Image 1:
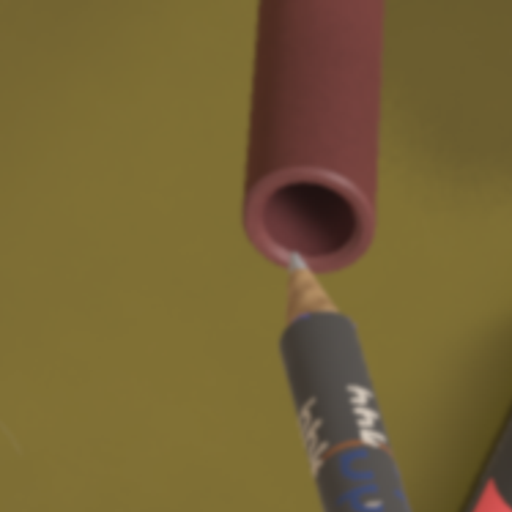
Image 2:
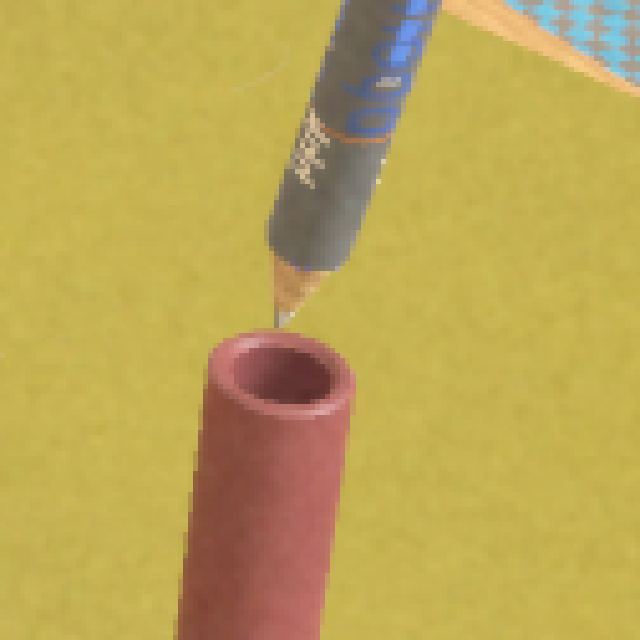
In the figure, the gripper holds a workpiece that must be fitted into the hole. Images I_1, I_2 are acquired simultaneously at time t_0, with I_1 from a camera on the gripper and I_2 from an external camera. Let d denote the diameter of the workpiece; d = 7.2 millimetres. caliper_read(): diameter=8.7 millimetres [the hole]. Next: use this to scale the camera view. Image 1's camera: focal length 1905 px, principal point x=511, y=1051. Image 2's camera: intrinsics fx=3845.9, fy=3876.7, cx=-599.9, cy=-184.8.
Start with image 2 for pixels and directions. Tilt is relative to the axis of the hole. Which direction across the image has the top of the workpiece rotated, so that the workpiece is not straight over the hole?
Right
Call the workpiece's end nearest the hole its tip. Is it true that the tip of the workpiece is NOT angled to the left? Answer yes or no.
no
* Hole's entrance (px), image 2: x=281, y=369
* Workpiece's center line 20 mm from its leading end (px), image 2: x=335, y=161
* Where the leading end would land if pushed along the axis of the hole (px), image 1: x=295, y=226
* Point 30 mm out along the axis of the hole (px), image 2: x=322, y=66
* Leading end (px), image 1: x=294, y=256
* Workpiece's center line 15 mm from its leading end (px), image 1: x=328, y=377
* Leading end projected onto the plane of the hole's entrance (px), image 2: x=273, y=362
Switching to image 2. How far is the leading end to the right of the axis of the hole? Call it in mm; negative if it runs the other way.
-1
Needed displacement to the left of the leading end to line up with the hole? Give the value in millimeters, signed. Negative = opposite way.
-1
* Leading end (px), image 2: x=278, y=325
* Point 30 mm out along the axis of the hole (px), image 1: x=293, y=479
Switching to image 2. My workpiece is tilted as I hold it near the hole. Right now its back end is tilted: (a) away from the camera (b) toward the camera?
b
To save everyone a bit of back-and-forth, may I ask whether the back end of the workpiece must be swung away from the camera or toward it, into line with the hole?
Away
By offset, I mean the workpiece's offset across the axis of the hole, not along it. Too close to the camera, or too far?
Too far.
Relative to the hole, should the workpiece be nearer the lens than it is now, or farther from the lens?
Nearer
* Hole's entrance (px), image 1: x=308, y=225
